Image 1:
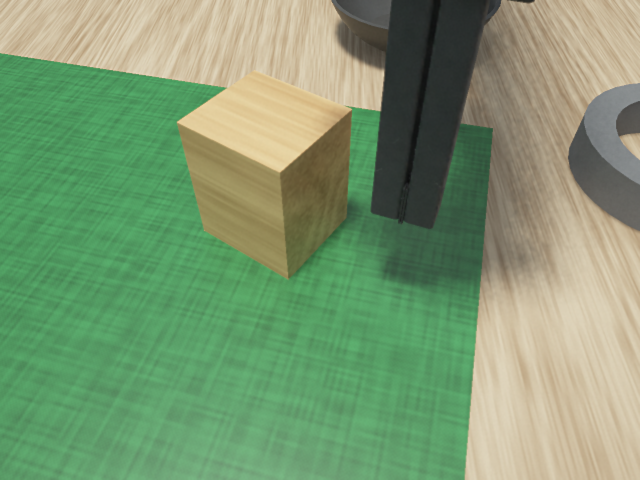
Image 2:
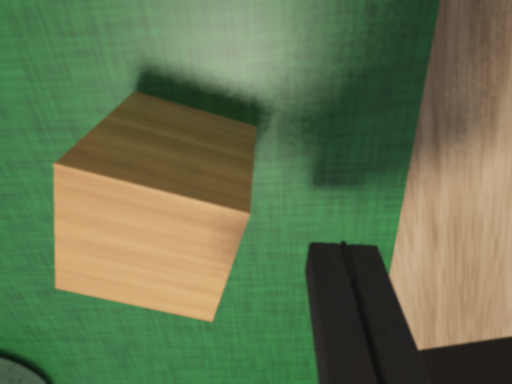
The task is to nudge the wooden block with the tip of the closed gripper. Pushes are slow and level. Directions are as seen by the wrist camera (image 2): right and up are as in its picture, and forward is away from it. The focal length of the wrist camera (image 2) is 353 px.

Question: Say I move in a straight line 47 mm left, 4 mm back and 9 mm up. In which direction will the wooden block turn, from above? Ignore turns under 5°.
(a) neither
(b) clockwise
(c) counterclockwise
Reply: a

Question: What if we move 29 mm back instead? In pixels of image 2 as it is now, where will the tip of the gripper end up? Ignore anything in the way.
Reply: (363, 275)

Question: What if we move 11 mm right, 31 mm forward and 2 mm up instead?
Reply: (348, 238)
